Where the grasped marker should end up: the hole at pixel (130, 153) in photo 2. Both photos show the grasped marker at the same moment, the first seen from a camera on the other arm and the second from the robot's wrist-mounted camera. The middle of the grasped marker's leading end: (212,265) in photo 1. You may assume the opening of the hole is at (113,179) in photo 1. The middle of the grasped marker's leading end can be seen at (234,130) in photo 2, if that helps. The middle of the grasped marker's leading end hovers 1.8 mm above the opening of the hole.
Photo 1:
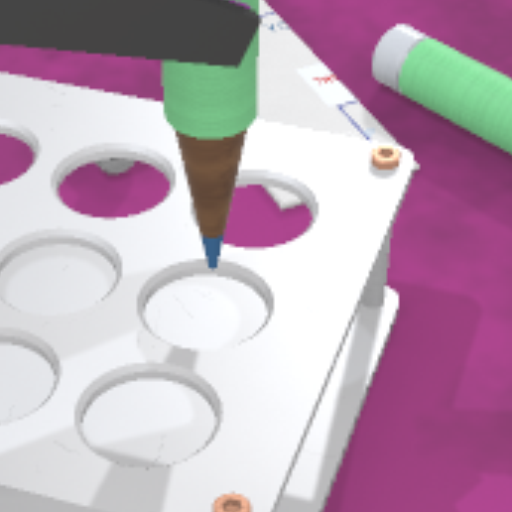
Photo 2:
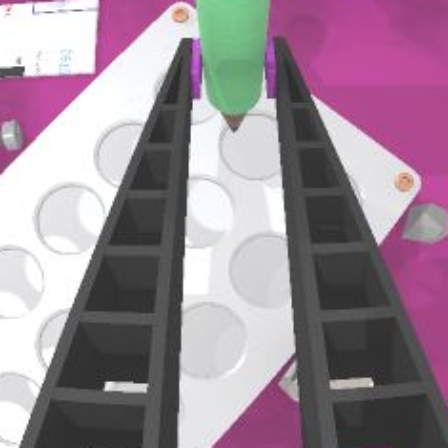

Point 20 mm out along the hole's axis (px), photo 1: (106,89)
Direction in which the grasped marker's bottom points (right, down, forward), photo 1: [0.01, 0.69, 0.72]
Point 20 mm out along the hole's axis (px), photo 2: (118,132)
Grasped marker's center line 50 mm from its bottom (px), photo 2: (233,58)
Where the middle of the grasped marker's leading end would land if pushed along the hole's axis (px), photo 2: (234,132)
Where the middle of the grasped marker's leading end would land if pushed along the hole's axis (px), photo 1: (212,273)
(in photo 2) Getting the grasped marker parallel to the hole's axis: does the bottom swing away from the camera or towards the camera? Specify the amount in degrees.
0°
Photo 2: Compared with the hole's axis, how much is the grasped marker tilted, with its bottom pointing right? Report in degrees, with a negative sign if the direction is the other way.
0
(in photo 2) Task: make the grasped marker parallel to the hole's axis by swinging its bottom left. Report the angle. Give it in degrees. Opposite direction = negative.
0
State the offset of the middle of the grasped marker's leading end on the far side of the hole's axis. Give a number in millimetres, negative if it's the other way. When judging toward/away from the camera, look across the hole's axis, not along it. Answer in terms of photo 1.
-29.1
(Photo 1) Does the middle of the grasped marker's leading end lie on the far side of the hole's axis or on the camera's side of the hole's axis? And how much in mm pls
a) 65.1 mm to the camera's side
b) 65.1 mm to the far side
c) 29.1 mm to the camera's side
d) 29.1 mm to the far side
c
